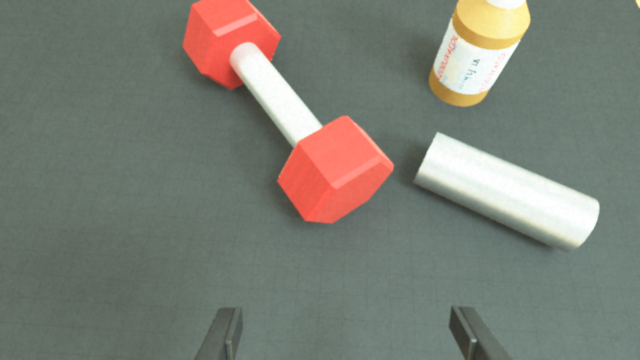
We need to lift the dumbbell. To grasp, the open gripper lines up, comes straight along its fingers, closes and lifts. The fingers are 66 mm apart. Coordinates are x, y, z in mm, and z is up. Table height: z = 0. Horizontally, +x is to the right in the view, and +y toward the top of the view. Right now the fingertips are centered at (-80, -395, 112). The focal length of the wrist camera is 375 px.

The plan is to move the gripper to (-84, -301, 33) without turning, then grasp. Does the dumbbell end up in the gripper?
No.

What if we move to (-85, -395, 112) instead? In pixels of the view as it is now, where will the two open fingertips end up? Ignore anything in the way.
(226, 316) and (433, 315)

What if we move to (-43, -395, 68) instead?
(347, 330) and (501, 329)

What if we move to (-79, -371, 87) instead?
(261, 260) and (423, 259)
